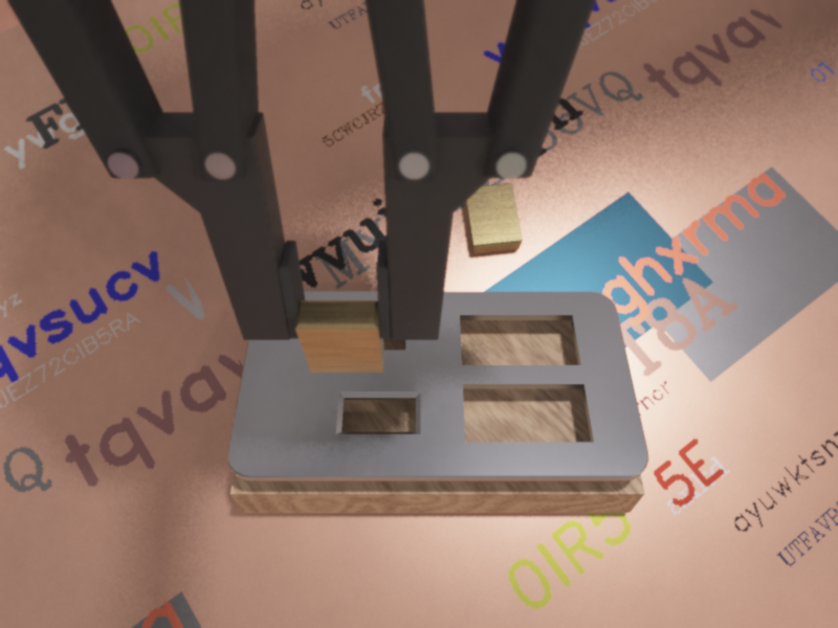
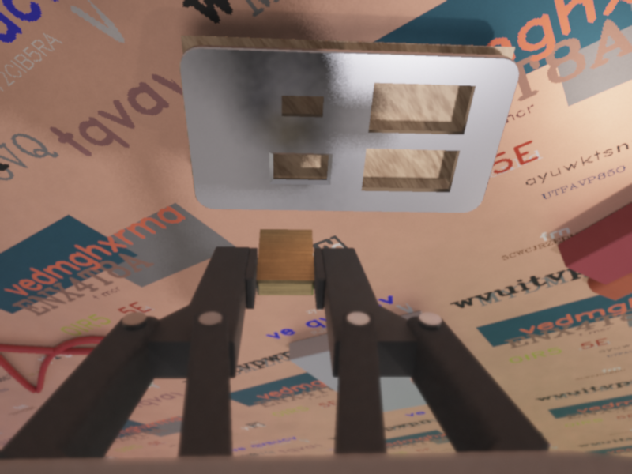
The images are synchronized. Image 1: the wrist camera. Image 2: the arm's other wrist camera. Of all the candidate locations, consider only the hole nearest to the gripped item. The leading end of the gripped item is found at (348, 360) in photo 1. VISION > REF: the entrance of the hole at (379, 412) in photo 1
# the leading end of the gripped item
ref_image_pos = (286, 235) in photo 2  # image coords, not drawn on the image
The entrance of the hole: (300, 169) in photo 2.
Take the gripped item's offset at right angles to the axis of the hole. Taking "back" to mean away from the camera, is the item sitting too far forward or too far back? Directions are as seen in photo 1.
too far forward

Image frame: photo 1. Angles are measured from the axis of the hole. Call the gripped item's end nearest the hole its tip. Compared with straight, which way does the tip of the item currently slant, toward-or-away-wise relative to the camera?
Away from the camera

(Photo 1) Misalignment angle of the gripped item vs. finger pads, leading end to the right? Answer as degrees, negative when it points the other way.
0
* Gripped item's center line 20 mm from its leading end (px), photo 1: (338, 317)
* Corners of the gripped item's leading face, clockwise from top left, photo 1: (316, 350), (381, 350), (380, 371), (314, 371)
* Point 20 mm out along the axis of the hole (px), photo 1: (374, 374)
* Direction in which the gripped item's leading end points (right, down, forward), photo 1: [0.00, 0.49, 0.87]
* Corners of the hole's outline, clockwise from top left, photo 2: (272, 155), (328, 156), (327, 181), (273, 181)
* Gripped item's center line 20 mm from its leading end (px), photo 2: (285, 284)
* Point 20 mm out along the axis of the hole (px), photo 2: (301, 199)
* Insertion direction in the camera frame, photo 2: [-0.04, -0.60, 0.80]
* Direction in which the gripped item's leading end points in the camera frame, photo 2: [-0.04, -0.69, 0.73]
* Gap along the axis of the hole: 33.7 mm
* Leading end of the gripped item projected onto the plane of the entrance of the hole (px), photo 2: (286, 179)
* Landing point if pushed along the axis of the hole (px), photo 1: (359, 427)

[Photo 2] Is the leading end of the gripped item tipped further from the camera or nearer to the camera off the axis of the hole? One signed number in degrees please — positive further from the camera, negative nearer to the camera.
-6
